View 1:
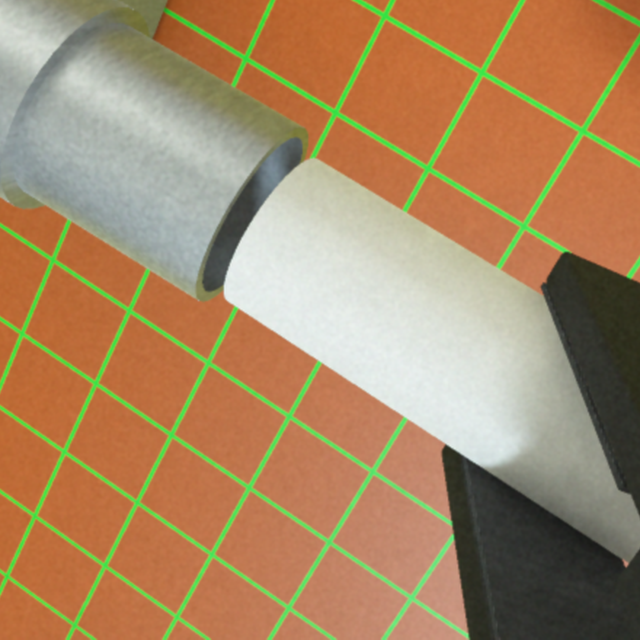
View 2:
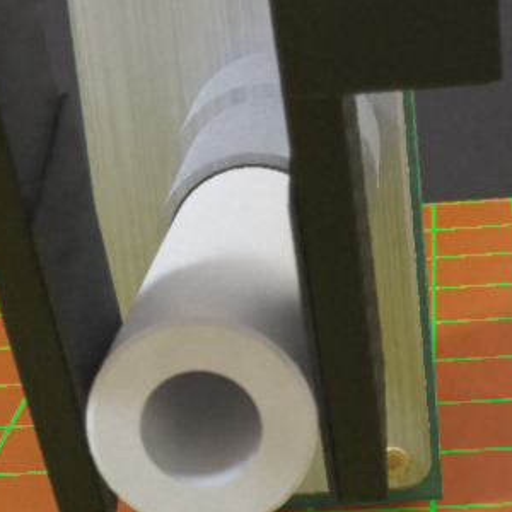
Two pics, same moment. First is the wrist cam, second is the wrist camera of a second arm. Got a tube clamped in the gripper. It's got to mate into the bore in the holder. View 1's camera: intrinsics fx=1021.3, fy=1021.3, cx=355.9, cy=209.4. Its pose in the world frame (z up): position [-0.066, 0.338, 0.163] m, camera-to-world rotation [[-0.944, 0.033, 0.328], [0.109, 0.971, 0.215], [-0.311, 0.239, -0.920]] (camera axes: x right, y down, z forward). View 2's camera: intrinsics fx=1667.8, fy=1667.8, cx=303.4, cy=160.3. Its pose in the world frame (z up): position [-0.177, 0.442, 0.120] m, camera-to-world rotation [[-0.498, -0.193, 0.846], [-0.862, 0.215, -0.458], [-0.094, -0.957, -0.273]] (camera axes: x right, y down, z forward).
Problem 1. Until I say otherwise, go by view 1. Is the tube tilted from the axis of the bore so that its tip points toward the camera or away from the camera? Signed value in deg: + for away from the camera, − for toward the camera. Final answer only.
2.7

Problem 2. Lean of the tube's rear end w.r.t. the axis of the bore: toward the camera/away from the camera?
toward

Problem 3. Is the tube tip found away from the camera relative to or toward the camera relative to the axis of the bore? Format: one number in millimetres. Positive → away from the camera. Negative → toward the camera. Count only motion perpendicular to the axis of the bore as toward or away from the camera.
-1.0

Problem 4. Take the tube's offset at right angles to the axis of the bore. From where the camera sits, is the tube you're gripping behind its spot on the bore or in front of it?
In front
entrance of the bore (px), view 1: [254, 215]
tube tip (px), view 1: [274, 230]
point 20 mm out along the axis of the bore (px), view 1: [403, 305]
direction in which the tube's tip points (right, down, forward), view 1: [-0.83, -0.51, 0.21]
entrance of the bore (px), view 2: [256, 250]
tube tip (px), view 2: [254, 250]
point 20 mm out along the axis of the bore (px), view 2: [240, 314]
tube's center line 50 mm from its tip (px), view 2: [203, 421]
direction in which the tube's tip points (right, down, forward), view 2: [0.06, -0.23, 0.97]
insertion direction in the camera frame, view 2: [0.05, -0.28, 0.96]
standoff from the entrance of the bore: 3.1 mm
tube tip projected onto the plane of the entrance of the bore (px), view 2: [256, 241]
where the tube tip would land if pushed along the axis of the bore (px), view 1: [251, 216]
